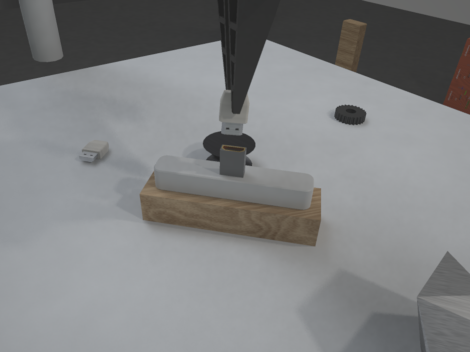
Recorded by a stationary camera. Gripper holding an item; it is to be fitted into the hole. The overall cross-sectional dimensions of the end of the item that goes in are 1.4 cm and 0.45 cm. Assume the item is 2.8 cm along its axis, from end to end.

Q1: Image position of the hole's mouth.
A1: (233, 148)

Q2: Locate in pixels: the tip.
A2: (231, 133)

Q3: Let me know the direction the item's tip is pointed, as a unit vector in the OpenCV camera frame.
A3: [-0.10, 0.89, 0.44]

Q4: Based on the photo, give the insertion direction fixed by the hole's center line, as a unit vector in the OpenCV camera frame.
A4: [-0.04, 0.81, 0.58]

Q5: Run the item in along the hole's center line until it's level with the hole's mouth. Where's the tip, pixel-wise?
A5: (231, 146)

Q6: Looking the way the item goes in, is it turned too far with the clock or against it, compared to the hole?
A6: Against it

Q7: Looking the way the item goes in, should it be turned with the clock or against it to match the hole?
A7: With it

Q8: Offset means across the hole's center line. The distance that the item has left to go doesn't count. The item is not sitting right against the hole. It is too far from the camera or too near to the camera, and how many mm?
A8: Too far from the camera, by 2 mm.

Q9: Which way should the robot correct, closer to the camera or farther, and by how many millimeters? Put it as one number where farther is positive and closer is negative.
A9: -2 mm

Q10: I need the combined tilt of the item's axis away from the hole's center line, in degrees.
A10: 10
